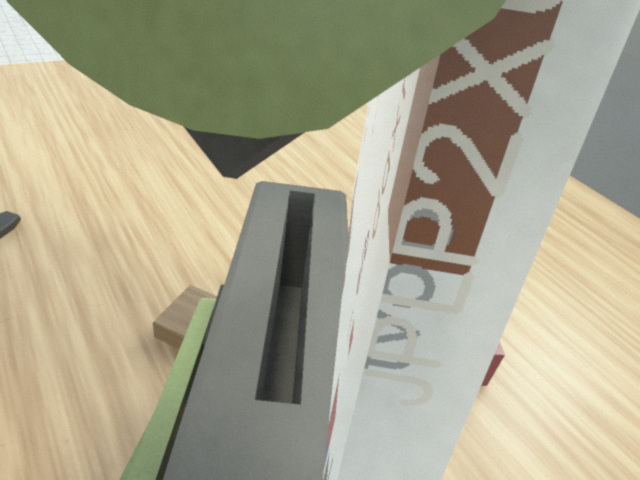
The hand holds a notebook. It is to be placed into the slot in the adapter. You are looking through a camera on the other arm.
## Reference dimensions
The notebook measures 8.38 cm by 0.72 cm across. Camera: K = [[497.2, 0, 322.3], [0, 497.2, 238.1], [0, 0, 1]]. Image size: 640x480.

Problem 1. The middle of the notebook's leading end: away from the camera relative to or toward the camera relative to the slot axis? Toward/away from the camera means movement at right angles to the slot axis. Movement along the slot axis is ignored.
Toward

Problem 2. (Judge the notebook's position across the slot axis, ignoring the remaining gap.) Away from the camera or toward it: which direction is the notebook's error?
Toward the camera.

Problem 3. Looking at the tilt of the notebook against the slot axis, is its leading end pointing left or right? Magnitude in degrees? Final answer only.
0°

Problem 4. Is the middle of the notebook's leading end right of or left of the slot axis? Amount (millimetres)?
14.5 mm right

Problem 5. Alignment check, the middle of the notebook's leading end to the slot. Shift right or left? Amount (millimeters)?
14.5 mm left

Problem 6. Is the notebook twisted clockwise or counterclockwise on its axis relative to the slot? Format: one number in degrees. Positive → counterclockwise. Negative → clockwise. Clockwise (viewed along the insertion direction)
-5

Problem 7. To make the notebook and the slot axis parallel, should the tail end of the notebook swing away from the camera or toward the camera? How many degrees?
0°

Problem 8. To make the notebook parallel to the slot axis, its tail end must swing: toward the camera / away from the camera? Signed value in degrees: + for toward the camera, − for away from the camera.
0

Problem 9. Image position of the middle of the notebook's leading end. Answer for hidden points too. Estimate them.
(363, 301)

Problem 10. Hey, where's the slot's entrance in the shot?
(293, 266)

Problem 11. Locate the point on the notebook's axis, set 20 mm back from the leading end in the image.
(388, 189)

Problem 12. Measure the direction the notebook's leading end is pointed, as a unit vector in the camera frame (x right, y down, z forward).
[-0.13, 0.85, 0.51]

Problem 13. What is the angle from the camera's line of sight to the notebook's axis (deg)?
53

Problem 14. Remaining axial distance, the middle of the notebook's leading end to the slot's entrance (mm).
21.0 mm

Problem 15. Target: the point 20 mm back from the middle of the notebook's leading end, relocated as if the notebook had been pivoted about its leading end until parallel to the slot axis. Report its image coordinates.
(388, 189)

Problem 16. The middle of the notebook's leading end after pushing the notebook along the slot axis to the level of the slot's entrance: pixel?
(343, 391)
